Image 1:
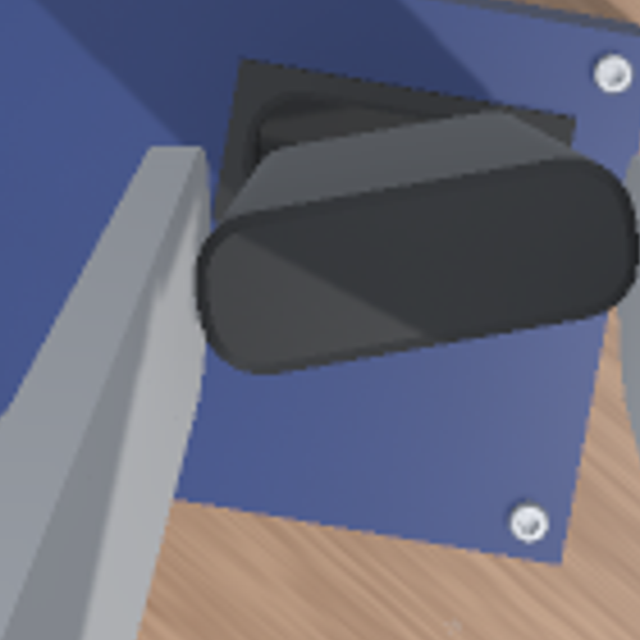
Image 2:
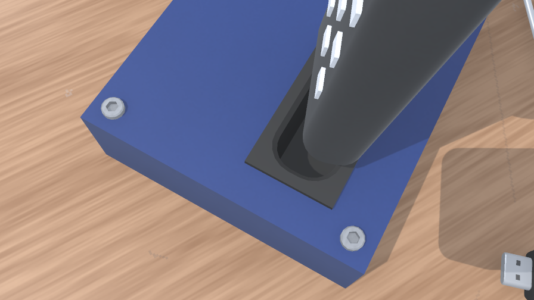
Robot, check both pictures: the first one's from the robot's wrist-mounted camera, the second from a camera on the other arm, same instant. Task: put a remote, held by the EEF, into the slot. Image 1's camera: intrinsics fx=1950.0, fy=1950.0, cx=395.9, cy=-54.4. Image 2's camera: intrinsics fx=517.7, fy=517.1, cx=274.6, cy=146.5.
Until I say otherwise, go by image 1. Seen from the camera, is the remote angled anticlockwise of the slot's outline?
Yes
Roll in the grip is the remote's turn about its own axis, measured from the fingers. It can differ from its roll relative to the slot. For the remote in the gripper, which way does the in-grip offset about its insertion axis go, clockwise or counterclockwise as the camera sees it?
counterclockwise
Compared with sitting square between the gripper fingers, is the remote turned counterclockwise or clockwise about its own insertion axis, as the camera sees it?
Counterclockwise
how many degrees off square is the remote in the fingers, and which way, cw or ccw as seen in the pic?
11° ccw
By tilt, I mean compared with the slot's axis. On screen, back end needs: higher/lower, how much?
Lower, 6°
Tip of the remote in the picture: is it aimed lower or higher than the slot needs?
lower
